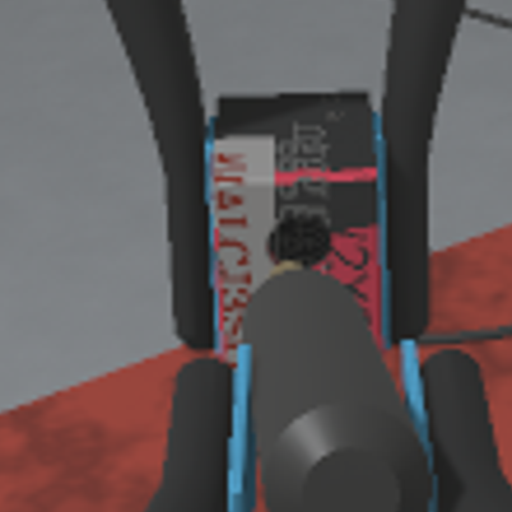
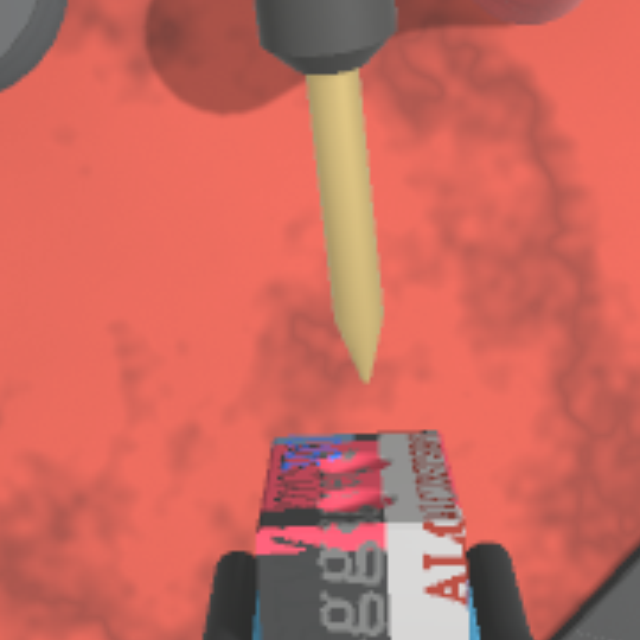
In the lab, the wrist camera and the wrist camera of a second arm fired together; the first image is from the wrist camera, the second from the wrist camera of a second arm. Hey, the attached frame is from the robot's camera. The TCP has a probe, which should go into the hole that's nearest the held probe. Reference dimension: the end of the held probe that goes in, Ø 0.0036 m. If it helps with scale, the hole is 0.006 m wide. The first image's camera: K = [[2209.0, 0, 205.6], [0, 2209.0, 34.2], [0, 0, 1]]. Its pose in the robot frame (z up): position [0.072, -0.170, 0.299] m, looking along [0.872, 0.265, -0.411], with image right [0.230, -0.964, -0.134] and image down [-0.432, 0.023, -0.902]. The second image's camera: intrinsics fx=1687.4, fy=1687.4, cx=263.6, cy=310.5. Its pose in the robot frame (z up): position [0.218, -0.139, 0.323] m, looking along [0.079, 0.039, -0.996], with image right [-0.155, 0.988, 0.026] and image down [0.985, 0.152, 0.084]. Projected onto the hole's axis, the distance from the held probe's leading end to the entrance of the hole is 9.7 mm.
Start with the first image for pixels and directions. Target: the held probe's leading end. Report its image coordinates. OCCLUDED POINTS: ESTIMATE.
[286, 272]
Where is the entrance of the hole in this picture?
[300, 247]
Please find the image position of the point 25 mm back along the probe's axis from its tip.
[301, 325]
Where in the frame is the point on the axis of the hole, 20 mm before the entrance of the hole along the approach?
[302, 354]
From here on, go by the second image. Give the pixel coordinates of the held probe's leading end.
[366, 381]
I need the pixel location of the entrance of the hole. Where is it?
[354, 500]
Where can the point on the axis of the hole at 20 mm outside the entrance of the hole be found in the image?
[343, 238]
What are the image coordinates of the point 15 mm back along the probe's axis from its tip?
[345, 193]
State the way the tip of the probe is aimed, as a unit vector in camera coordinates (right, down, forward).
[0.12, 0.89, 0.44]
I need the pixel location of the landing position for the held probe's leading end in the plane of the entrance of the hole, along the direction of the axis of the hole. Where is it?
[371, 508]
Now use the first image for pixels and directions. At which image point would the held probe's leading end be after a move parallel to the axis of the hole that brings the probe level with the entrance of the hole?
[286, 224]
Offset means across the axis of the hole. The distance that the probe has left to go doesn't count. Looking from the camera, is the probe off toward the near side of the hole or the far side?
Near side
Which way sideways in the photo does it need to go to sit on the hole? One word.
right
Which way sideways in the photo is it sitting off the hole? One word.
left
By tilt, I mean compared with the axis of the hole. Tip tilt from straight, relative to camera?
18° away from the camera.
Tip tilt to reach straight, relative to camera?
18° toward the camera.
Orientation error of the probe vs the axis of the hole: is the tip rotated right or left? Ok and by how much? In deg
left, 3 degrees
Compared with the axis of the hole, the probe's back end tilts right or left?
right
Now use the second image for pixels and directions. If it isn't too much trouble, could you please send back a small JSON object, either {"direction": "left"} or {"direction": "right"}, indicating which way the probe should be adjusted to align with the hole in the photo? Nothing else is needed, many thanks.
{"direction": "left"}
